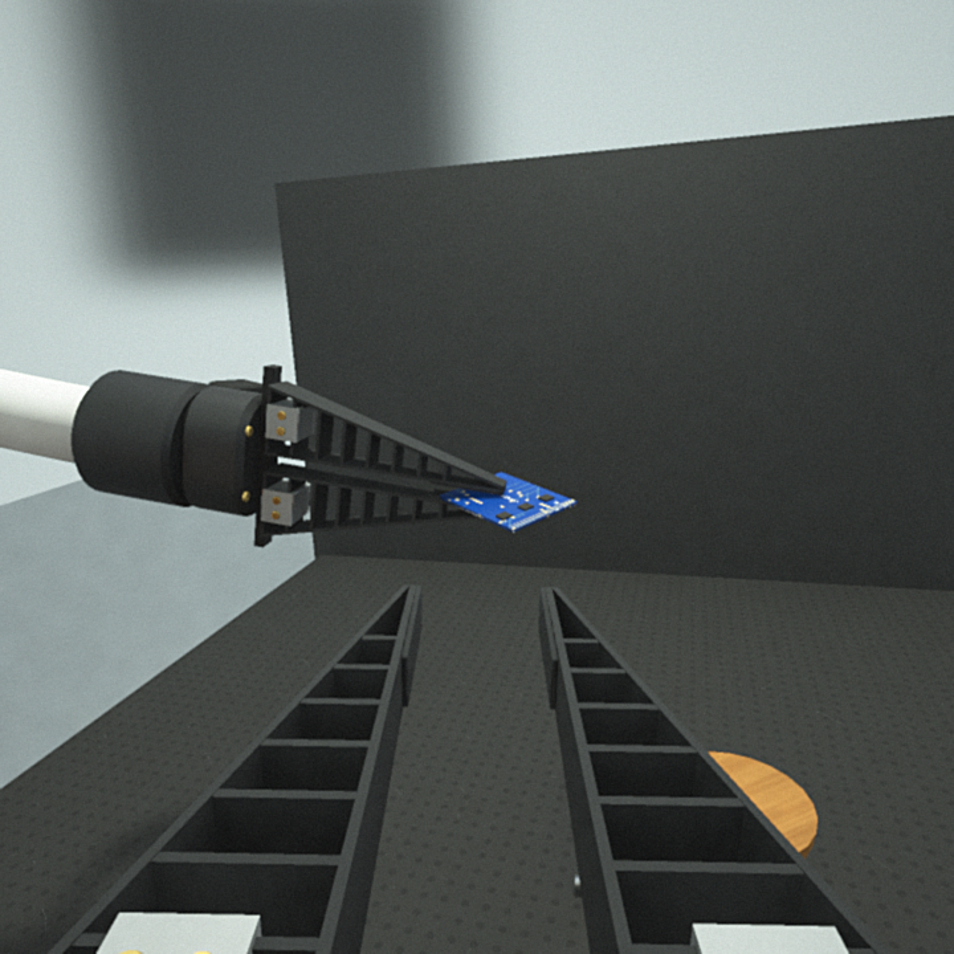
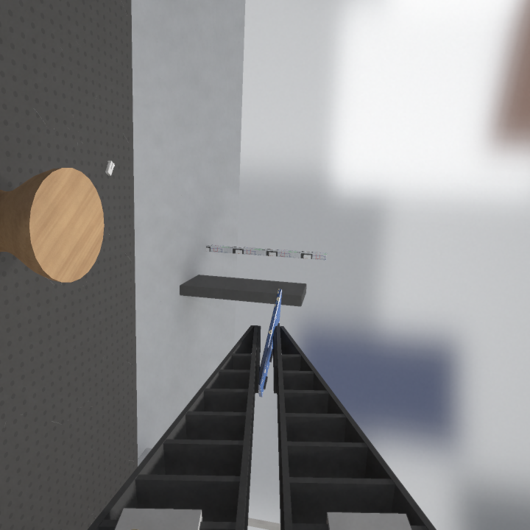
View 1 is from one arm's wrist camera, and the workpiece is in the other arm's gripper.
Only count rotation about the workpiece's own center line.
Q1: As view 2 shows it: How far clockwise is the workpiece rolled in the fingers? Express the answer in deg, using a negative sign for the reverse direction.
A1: 12

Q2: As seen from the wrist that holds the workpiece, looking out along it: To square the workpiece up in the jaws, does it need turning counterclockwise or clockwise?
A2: counterclockwise

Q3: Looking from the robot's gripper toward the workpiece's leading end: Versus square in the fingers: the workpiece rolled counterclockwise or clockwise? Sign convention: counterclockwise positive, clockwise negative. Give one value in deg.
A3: -12
